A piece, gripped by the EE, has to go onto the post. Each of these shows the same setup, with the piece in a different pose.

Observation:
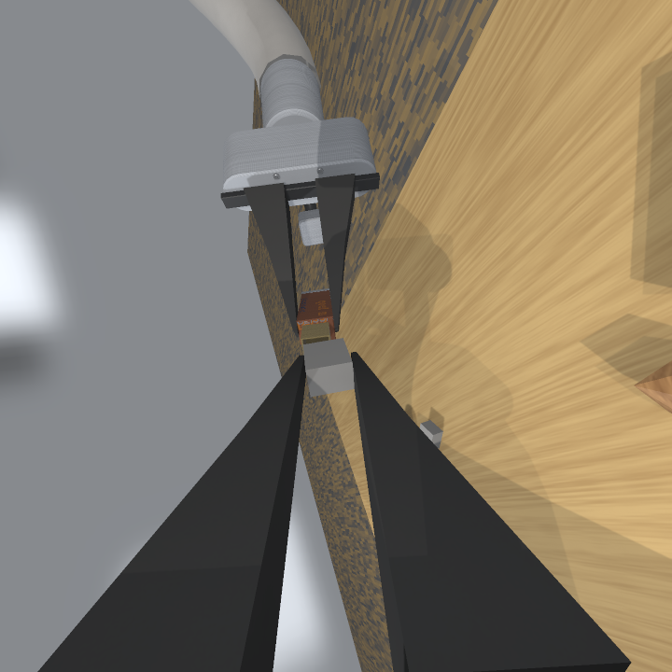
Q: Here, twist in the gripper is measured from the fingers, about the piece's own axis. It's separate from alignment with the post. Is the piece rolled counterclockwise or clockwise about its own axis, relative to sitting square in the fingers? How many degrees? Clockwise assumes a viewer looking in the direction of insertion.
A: counterclockwise, 4 degrees
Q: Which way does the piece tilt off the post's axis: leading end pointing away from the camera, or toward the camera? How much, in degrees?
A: toward, 2 degrees
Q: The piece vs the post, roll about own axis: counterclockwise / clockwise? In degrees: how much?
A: 0 degrees
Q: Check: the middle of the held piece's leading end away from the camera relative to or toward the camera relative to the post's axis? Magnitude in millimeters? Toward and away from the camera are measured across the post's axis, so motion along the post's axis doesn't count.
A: toward, 0.5 mm
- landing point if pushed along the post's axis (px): [324, 344]
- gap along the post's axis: 12.3 mm

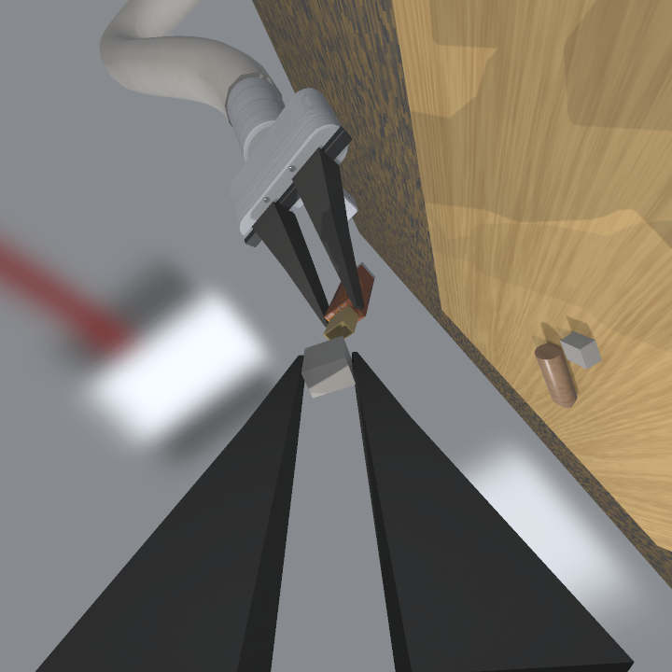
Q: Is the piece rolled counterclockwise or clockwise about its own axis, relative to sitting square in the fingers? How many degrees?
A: counterclockwise, 17 degrees
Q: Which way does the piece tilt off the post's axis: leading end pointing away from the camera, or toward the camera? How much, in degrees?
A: away, 14 degrees
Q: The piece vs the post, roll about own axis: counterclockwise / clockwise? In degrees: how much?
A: clockwise, 23 degrees
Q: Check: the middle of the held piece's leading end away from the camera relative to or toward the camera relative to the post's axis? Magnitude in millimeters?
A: toward, 2.3 mm
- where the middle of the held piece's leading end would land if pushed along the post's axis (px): [337, 329]
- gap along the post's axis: 25.8 mm

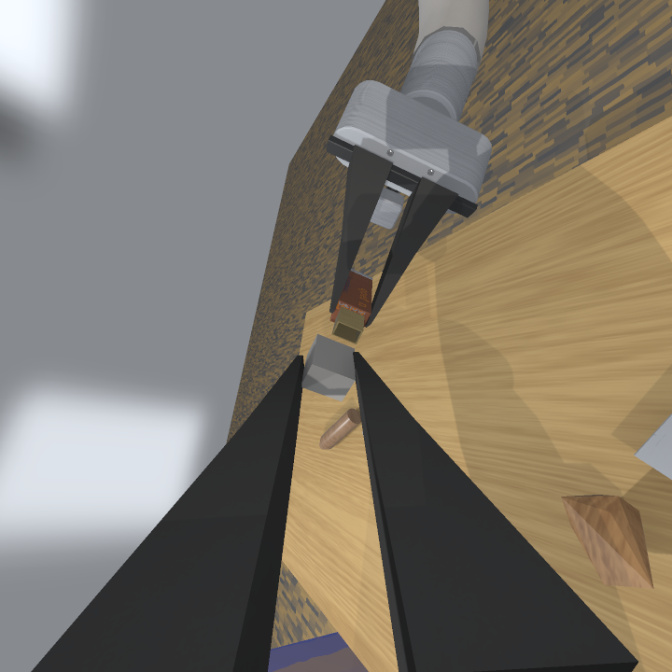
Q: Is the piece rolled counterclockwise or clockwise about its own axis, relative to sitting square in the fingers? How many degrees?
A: clockwise, 27 degrees
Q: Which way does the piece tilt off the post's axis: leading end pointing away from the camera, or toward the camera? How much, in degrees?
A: toward, 1 degree
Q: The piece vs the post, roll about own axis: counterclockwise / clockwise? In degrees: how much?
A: clockwise, 2 degrees
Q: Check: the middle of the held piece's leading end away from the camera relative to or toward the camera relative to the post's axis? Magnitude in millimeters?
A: toward, 1.3 mm
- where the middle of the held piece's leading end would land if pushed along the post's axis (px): [336, 328]
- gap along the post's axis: 26.2 mm

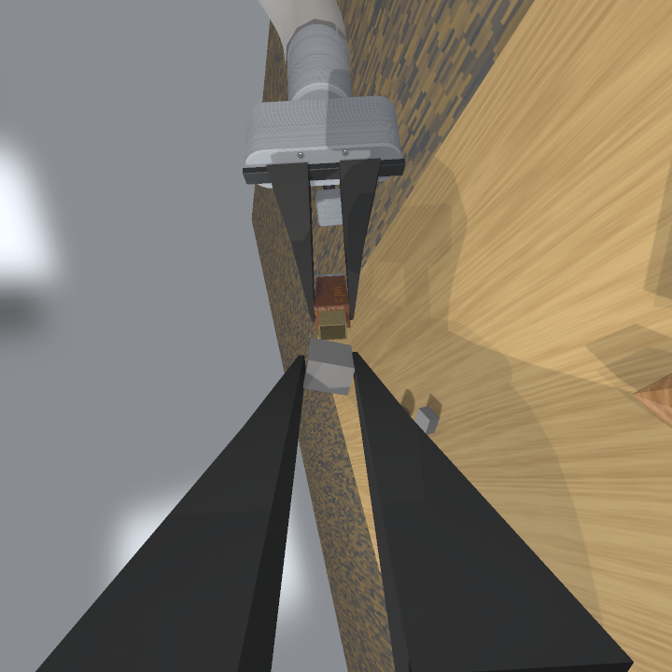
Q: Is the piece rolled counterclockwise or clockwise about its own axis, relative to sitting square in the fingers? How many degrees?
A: clockwise, 15 degrees
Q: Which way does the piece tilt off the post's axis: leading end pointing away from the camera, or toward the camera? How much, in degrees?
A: away, 5 degrees
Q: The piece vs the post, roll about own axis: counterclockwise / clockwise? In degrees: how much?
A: clockwise, 15 degrees
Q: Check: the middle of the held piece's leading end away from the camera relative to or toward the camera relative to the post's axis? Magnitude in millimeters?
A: away, 2.7 mm
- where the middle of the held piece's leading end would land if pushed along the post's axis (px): [328, 336]
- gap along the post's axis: 20.6 mm

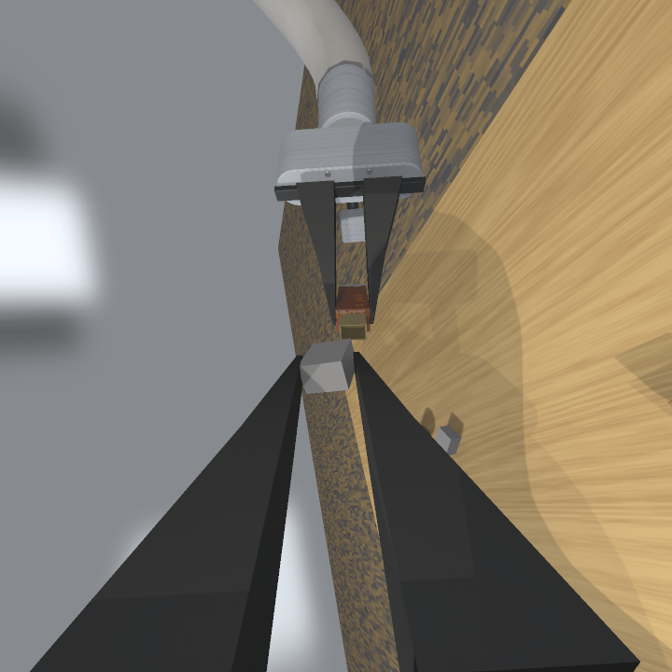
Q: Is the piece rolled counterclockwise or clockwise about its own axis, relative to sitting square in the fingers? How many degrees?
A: counterclockwise, 11 degrees
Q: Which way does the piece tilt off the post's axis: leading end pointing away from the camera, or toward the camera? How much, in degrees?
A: toward, 1 degree
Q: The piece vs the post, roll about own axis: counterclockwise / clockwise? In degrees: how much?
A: counterclockwise, 11 degrees
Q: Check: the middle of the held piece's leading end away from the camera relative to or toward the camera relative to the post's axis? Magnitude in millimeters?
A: away, 2.4 mm
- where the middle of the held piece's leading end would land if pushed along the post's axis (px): [336, 335]
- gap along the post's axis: 26.5 mm

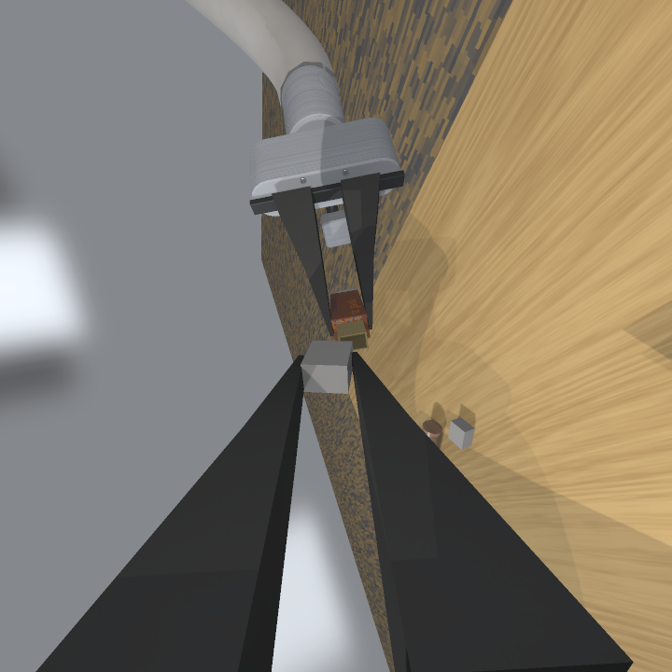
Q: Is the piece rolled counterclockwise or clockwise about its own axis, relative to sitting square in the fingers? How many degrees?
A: 0 degrees
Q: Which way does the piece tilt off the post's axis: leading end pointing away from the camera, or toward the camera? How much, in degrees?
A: toward, 1 degree
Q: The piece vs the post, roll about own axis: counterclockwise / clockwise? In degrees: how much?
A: clockwise, 7 degrees
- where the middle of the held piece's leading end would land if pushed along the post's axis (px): [332, 342]
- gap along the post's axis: 14.2 mm

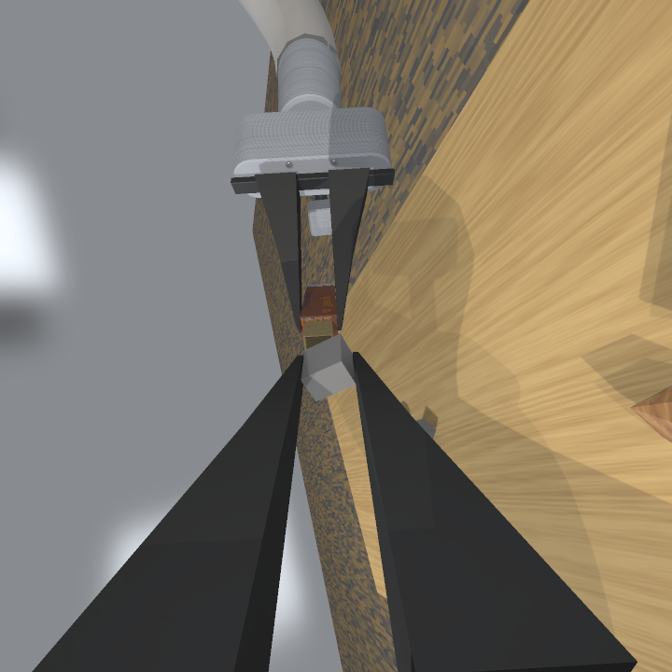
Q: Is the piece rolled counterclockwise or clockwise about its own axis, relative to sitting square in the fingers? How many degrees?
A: counterclockwise, 25 degrees
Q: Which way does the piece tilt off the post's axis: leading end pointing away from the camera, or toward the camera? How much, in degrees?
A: toward, 3 degrees
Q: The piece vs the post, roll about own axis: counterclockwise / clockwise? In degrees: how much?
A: counterclockwise, 25 degrees
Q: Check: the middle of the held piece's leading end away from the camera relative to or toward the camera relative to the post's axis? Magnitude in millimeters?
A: toward, 0.9 mm
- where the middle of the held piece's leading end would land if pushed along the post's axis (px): [329, 342]
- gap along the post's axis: 12.3 mm

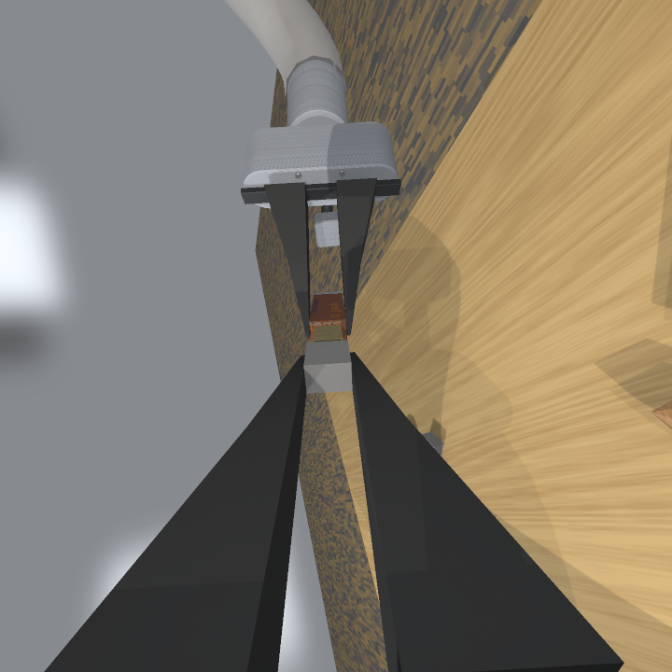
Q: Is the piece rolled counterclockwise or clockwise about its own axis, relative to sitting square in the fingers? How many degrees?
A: 0 degrees
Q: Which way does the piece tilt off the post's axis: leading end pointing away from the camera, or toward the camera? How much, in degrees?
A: 0 degrees
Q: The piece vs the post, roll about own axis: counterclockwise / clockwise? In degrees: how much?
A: 0 degrees
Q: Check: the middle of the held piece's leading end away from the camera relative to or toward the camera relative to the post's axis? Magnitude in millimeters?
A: 0.0 mm
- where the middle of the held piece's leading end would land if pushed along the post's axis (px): [328, 347]
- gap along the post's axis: 8.8 mm
